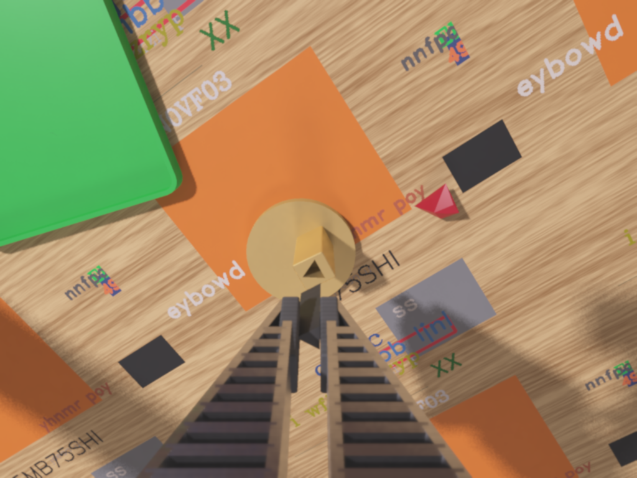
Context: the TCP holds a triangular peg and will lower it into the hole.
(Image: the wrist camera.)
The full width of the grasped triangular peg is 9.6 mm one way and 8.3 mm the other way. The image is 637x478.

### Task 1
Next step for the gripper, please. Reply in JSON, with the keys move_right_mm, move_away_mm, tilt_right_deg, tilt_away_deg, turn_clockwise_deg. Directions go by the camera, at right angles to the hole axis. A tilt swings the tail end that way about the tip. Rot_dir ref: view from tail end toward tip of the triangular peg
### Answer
{"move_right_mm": -0.3, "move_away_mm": -0.6, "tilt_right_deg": 1, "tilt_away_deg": -1, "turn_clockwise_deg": -27}
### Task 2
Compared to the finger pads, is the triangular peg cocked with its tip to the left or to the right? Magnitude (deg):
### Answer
1° right
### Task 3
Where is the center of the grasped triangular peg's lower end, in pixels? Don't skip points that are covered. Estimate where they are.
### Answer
[314, 293]
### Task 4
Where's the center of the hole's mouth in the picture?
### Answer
[314, 271]
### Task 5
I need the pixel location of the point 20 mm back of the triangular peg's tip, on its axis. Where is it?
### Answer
[312, 317]
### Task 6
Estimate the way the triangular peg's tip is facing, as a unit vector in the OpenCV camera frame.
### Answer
[0.02, -0.35, 0.93]
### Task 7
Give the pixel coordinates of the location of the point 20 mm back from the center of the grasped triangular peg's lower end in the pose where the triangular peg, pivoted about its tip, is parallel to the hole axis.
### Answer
[313, 316]
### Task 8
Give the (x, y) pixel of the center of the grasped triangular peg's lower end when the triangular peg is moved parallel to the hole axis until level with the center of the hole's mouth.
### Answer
[314, 272]
